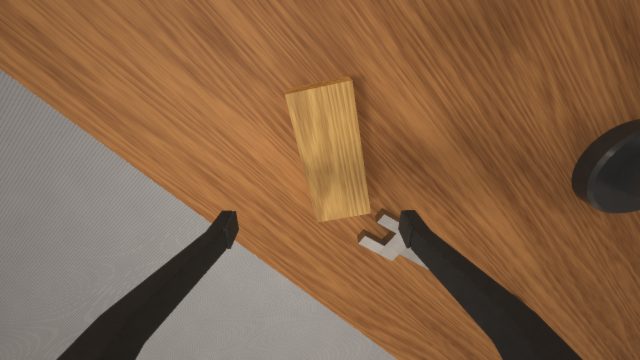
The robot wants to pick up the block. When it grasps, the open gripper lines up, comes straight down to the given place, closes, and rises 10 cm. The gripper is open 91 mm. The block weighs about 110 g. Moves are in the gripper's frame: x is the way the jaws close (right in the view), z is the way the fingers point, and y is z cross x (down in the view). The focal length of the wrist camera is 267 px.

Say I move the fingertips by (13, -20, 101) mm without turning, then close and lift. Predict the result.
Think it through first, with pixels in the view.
Open fingertips: (280, 133) and (385, 133)
Their height above the table: 9 mm
Way in: clear.
The fingers overlap it by 23 mm from their tips.
Width at the pads: 51 mm
Once gripped, the pads press on it about 10° from head-on.
Weight: about 110 g
Center of mass: (331, 153), 16 mm horizontally from the middle of where it's gripped
The pads can hold that.
Answer: It's held firmly, and lifts cleanly.

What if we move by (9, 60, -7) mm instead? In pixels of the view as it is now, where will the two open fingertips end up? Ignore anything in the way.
(262, 303) and (404, 303)

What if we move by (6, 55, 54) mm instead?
(271, 236) and (379, 236)

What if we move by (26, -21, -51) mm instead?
(263, 256) and (517, 255)

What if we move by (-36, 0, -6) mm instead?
(169, 226) and (336, 225)

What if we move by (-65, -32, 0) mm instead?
(101, 168) and (280, 168)

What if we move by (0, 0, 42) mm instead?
(254, 185) and (383, 184)

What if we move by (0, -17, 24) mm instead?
(245, 174) and (392, 174)

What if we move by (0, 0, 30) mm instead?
(250, 193) and (386, 193)
